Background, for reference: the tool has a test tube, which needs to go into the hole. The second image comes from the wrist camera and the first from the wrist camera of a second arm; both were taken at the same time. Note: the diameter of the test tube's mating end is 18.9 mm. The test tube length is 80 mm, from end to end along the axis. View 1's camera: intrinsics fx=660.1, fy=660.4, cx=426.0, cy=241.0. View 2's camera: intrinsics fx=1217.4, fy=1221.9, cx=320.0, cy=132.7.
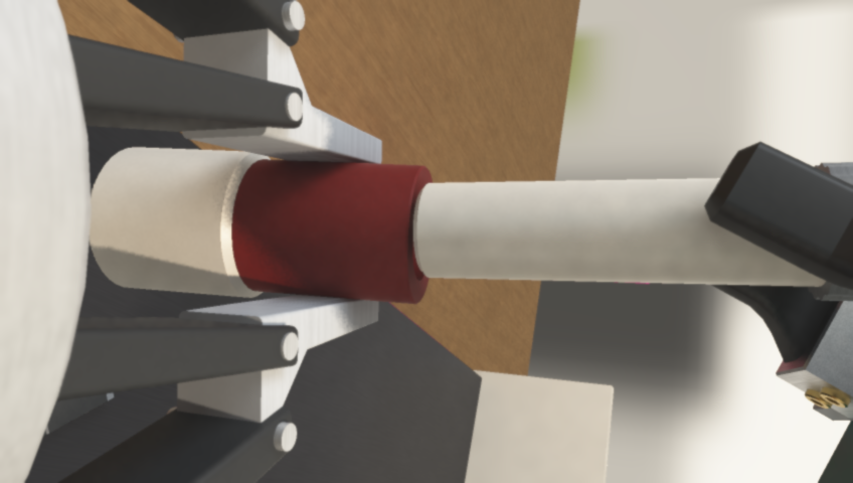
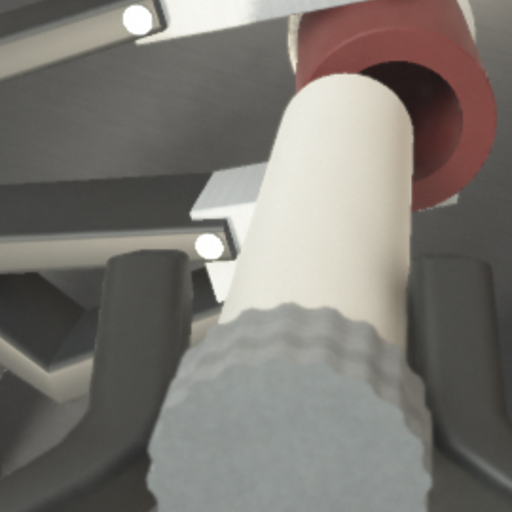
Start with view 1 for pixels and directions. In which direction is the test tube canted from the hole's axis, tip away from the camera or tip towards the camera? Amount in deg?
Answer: Away, 5 deg

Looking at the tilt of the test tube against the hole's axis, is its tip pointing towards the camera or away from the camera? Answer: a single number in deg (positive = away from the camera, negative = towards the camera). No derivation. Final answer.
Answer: 5

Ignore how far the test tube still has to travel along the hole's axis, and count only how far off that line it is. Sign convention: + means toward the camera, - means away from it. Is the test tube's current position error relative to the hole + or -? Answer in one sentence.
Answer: The error is +.

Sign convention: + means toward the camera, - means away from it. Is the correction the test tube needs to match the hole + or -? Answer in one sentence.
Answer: The correction is -.

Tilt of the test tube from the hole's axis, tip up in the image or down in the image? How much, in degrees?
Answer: Down, 3 deg

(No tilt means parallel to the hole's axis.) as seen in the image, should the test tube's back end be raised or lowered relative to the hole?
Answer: it should be lowered.

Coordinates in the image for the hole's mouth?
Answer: [422, 235]

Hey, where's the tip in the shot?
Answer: [425, 230]

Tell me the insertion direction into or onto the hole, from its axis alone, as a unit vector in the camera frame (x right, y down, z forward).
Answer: [-0.98, -0.06, 0.19]

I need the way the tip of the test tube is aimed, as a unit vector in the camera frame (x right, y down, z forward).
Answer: [-0.96, -0.01, 0.27]

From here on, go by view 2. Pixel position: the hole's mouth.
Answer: [395, 124]

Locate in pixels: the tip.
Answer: [347, 134]

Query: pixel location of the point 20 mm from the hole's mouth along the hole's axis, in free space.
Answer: [406, 183]

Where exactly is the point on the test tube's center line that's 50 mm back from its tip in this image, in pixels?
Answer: [317, 306]

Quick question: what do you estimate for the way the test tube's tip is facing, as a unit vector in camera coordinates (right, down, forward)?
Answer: [0.08, -0.36, 0.93]

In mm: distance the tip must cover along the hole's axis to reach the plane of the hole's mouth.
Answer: 1.9 mm

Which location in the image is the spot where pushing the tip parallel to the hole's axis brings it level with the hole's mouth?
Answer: [346, 129]

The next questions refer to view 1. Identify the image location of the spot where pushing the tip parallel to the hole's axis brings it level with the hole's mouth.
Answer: [416, 229]

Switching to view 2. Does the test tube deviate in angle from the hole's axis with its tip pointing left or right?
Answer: Right

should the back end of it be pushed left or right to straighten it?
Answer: right
